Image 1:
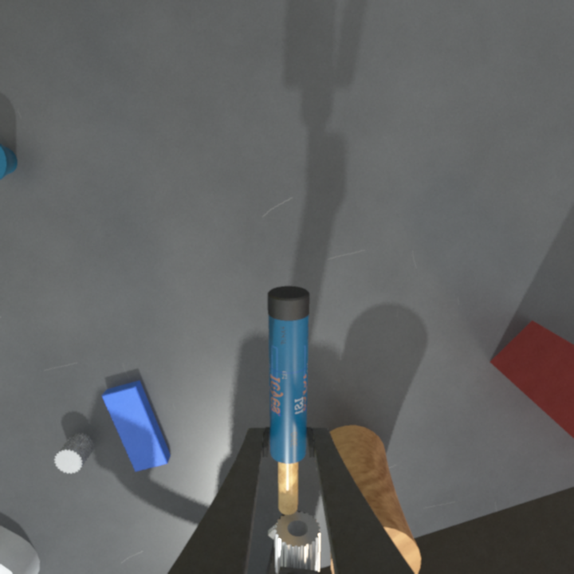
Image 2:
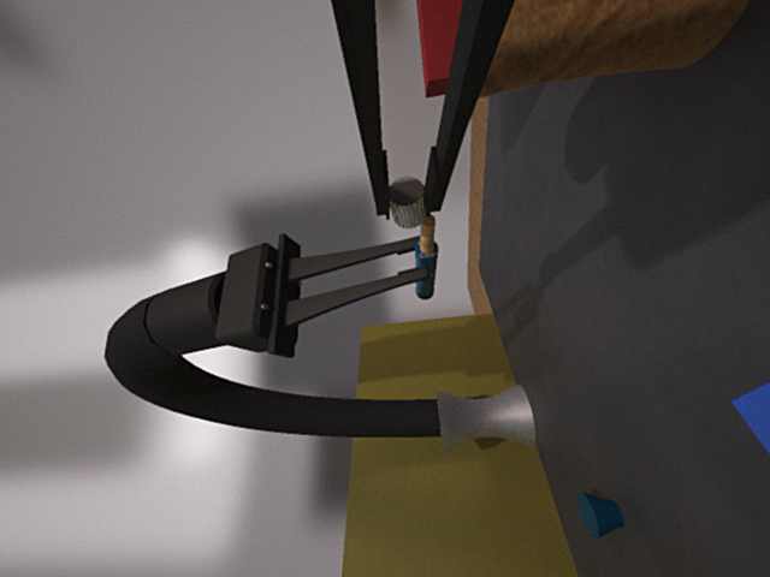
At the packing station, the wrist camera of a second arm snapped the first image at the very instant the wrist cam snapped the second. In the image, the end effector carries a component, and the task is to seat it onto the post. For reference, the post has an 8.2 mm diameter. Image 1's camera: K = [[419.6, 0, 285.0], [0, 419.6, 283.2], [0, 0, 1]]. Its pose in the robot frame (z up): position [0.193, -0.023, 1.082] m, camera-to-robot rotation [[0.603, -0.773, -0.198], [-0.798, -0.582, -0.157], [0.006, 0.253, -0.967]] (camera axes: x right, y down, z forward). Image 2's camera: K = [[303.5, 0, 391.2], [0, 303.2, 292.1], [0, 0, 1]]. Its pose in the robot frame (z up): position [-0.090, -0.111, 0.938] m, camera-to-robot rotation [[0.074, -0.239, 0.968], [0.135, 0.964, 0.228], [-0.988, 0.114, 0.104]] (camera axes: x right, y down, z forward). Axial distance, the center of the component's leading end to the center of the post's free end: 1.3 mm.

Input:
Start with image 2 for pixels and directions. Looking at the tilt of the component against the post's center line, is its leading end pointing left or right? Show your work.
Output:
Leading end at (409, 214)
10 mm back along its center line: (407, 203)
If it were straight, that would be at (409, 202)
The difference has a component of 1.7 px left
At about 1.92 px/mm, that's 1.7 / 1.92 = 0.9 mm
Its tail end leans asin(0.9 / 10) = 5° that way, so its leading end points right
=> right
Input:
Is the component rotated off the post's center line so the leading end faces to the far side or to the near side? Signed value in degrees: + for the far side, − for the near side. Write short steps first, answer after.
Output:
If it were straight, the component would be seen about 38° from end-on
It's seen about 38° from end-on
Its tail end leans 38 - 38 = 0°
=> 0
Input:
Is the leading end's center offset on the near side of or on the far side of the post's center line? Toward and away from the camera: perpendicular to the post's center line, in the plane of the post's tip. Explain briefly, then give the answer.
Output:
Image 2: leading end at (409, 214), post at (428, 220)
Image 1: leading end at (297, 528), post at (288, 506)
Let g be the gap along the axis, d the offset away from image 2's camera, and s the offset to the right in image 2
s ≈ -9.9 mm
In image 2 it looks 2.7 mm out along the axis: 0.6 g + 0.8 d + 0.04 s = 2.7
In image 1 it looks 7.8 mm out along the axis: 0.69 g - 0.08 d - 0.72 s = 7.8
Solving: g = 1.3 mm, d = 2.9 mm
=> far side
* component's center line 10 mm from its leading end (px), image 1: (297, 548)
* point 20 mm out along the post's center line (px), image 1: (287, 541)
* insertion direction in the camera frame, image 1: [0.00, -0.95, -0.31]
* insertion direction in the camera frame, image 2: [0.08, 0.40, 0.91]
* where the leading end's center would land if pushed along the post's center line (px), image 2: (410, 216)
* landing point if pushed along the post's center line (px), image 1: (297, 525)
